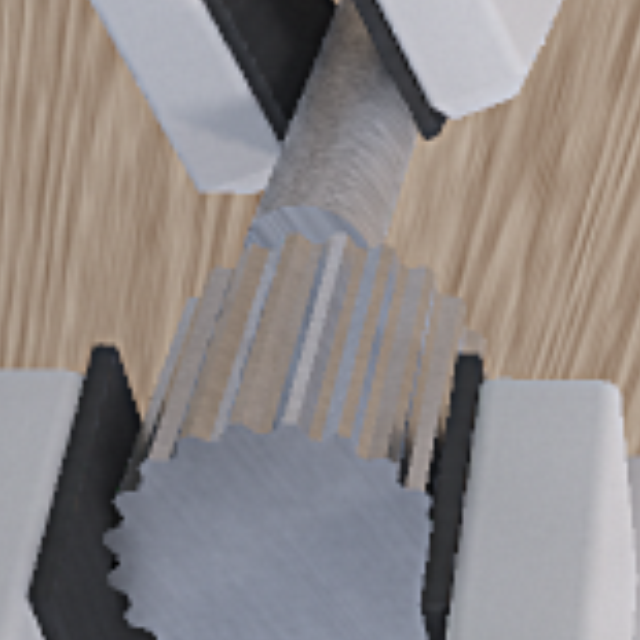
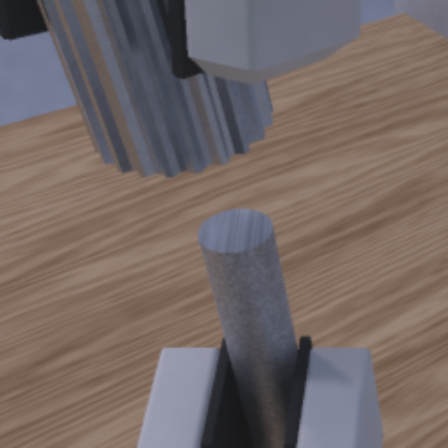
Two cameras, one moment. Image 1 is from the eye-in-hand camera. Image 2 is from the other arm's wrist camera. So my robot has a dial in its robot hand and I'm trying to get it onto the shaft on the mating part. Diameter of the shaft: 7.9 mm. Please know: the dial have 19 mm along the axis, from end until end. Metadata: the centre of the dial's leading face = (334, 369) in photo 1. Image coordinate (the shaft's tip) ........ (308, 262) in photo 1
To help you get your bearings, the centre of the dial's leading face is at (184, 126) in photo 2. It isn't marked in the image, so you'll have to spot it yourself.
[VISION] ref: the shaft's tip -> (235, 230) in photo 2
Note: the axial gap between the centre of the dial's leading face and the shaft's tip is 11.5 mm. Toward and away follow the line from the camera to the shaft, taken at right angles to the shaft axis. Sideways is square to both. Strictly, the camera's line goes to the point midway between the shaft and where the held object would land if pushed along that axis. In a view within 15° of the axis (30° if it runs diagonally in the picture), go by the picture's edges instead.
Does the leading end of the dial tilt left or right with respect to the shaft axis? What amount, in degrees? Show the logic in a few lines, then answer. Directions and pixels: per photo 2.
Leading end at (184, 126)
10 mm back along its center line: (155, 31)
If it were straight, that would be at (160, 31)
The difference has a component of 5.5 px left
At about 11.05 px/mm, that's 5.5 / 11.05 = 0.5 mm
Its back end leans asin(0.5 / 10) = 3° that way, so its leading end points right
Answer: 3 degrees right
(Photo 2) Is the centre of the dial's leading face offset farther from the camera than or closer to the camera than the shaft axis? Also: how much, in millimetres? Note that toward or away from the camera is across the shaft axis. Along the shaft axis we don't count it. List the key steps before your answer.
Photo 2: leading end at (184, 126), shaft at (235, 230)
Photo 1: leading end at (334, 369), shaft at (308, 262)
Let g be the gap along the axis, d the offset away from photo 2's camera, and s the offset to the right in photo 2
s ≈ -2.5 mm
In photo 2 it looks 10.8 mm out along the axis: 0.82 g + 0.57 d + 0.01 s = 10.8
In photo 1 it looks 3.3 mm across the axis (right is positive): 0.9 d - 0.44 s = 3.3
Solving: g = 11.5 mm, d = 2.4 mm
Answer: 2.4 mm farther
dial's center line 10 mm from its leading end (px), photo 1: (309, 466)
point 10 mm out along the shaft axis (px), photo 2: (216, 147)
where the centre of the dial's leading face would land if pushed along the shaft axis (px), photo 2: (208, 222)
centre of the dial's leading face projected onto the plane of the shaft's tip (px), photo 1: (366, 266)
